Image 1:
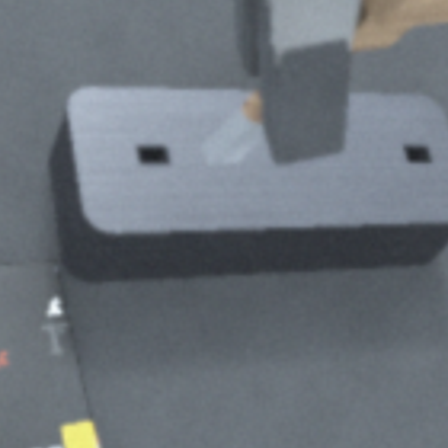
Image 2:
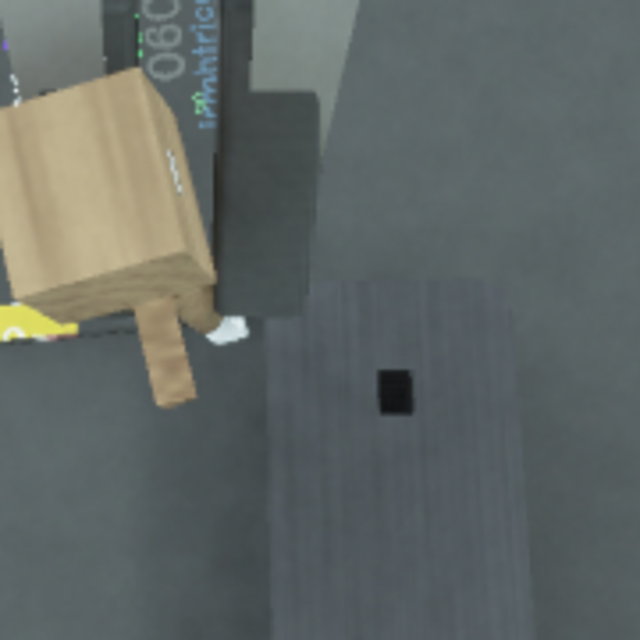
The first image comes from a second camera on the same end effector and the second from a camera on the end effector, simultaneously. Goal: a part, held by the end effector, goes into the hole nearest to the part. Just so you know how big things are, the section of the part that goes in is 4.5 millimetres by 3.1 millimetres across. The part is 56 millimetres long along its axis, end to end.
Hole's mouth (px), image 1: [153, 154]
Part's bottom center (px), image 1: [218, 155]
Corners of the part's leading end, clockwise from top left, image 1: [201, 147], [228, 143], [236, 162], [208, 167]
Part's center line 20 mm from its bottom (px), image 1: [289, 86]
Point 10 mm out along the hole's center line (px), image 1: [170, 119]
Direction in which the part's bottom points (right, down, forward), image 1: [-0.49, 0.47, 0.74]
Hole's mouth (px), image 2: [395, 391]
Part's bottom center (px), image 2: [227, 318]
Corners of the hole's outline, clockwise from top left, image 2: [378, 369], [411, 368], [413, 413], [380, 413]
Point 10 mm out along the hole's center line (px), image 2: [400, 368]
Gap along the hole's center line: 26.9 mm
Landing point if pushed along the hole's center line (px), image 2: [239, 386]
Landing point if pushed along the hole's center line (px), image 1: [166, 248]

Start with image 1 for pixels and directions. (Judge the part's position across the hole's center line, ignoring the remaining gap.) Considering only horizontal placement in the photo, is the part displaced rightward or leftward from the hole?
It's displaced rightward.

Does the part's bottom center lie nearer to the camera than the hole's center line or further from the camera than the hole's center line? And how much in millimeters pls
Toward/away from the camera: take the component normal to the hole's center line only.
15.3 mm nearer

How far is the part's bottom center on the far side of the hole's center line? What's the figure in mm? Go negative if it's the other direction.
-15.3

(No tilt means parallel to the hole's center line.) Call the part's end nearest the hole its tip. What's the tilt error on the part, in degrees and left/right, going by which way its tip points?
10° left

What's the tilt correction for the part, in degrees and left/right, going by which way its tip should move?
10° right

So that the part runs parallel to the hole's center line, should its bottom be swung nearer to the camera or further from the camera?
Nearer

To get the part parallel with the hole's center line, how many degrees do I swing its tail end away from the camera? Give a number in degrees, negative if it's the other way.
2

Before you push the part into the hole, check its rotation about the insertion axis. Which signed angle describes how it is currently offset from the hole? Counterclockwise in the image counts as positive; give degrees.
+13°

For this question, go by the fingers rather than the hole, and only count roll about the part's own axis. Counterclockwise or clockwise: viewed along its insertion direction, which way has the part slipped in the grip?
It has slipped counterclockwise in the grip.

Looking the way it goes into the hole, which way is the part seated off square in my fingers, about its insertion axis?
Counterclockwise

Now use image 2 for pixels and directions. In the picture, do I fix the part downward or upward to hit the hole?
Fix it downward in the picture.

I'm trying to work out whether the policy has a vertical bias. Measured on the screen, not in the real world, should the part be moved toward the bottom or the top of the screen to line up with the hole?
Bottom

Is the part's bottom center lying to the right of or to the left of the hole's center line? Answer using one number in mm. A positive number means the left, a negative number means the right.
17.6
